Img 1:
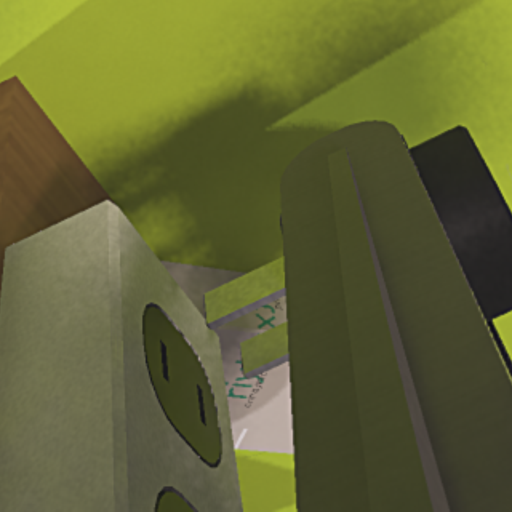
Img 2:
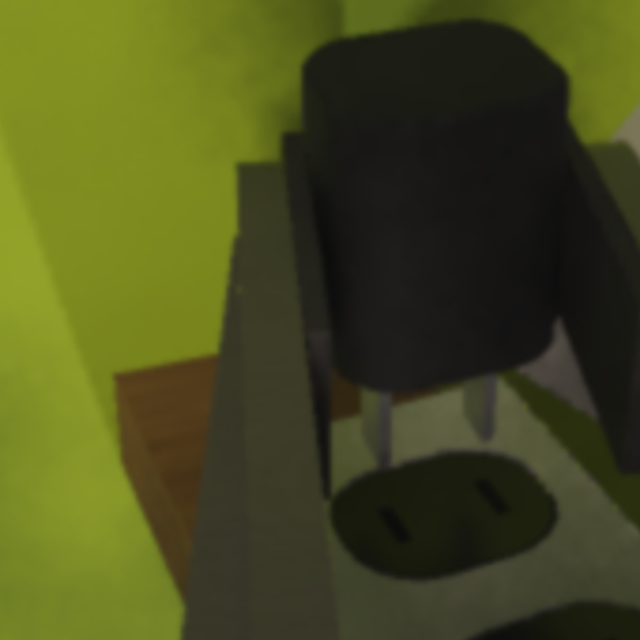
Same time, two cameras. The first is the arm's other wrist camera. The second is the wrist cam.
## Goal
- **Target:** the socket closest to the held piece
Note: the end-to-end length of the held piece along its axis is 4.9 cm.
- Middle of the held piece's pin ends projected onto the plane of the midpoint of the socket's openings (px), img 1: [179, 358]
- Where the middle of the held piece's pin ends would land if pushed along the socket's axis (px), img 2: [424, 490]
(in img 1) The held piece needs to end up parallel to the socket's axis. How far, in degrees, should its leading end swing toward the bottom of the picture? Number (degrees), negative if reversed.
-1
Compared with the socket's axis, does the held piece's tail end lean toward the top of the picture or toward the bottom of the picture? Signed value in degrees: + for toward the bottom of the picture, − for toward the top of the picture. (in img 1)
-1
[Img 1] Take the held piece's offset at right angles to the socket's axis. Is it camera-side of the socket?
No.
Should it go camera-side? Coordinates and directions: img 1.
Yes.
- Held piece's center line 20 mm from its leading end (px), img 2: [431, 304]
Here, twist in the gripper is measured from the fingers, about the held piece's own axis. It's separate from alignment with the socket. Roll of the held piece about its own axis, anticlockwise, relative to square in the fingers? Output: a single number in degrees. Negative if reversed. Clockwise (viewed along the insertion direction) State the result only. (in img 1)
13
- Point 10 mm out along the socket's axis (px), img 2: [448, 447]
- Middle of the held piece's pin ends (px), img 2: [427, 440]
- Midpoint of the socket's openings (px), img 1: [183, 383]
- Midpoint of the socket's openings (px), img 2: [444, 510]
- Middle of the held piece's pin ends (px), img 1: [224, 337]
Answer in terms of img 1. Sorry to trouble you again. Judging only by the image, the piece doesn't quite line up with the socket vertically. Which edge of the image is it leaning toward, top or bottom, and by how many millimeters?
Top, 4 mm
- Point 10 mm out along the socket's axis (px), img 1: [240, 357]
